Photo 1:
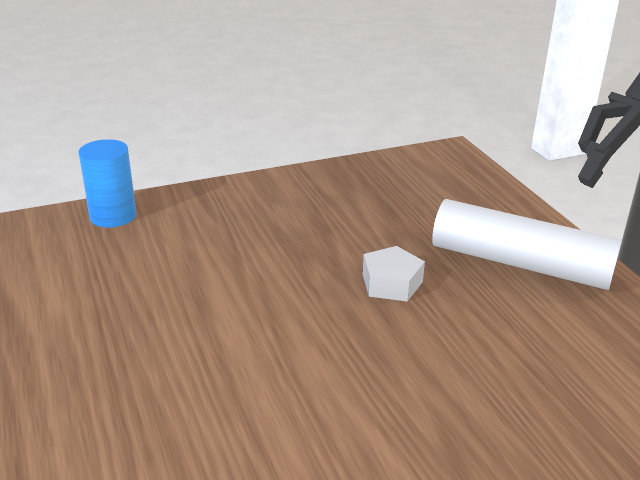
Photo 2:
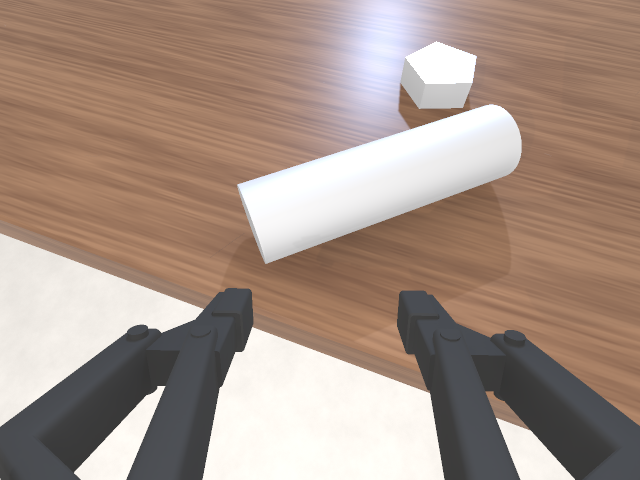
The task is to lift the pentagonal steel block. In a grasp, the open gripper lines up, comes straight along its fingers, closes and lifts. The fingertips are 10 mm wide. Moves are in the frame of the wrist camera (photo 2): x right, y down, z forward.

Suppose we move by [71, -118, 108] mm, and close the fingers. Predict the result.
It's held firmly, and lifts cleanly.

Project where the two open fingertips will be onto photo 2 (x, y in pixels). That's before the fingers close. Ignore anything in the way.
[403, 77] and [479, 78]

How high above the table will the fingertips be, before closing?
10 mm
